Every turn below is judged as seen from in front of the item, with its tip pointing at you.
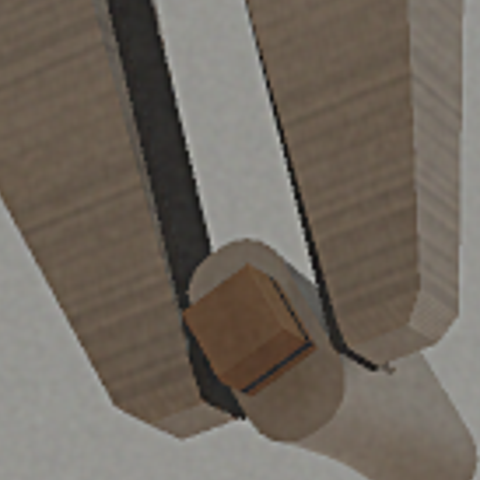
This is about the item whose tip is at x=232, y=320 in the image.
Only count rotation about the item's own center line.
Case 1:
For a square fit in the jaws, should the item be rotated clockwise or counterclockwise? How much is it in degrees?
16.0° clockwise
